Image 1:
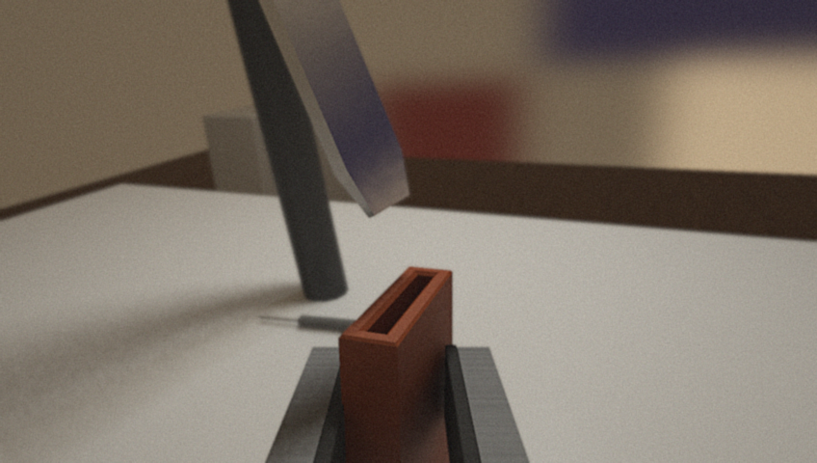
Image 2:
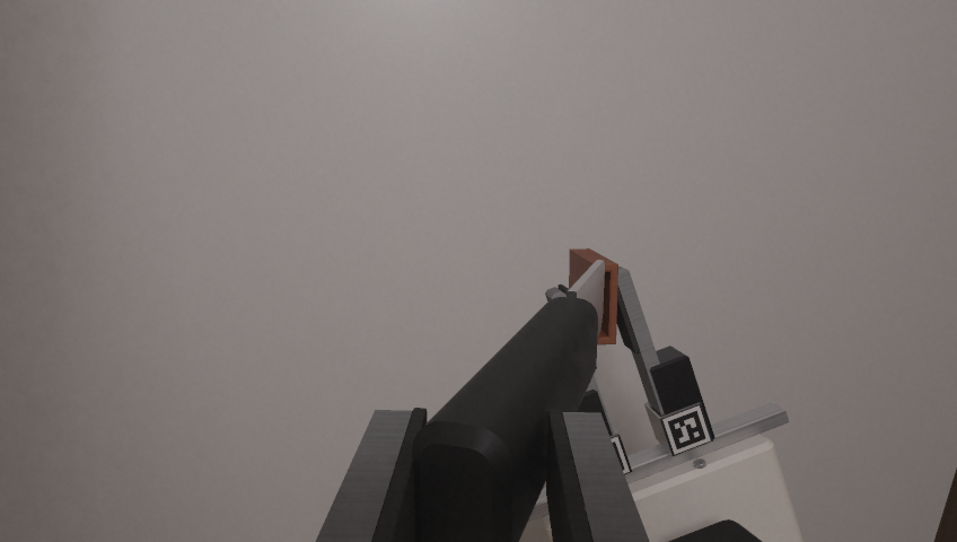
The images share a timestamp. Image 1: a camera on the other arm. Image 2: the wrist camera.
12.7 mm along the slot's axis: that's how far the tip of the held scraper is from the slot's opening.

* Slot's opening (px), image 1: [403, 297]
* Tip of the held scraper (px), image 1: [390, 205]
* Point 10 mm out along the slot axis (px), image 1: [402, 236]
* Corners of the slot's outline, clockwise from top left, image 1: [417, 271], [434, 273], [385, 332], [364, 329]
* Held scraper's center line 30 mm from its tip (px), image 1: [317, 33]
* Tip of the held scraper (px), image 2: [602, 290]
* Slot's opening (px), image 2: [605, 305]
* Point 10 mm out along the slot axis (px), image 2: [614, 312]
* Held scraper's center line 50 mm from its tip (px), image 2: [575, 329]
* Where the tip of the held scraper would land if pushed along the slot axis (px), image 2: [592, 282]
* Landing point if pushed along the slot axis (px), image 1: [392, 276]
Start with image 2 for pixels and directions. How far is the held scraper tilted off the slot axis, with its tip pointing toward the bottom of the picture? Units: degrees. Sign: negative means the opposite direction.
-0.2
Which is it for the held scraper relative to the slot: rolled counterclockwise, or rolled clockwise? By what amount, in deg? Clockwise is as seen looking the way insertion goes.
Clockwise, 1.0°
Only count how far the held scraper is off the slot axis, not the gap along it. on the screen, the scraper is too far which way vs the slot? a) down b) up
b
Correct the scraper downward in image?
Yes
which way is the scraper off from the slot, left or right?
left
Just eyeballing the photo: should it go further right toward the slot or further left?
It should go further right.
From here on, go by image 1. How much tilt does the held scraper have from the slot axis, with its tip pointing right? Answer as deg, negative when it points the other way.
21.4
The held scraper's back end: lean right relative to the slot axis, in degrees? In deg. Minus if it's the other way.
-21.4
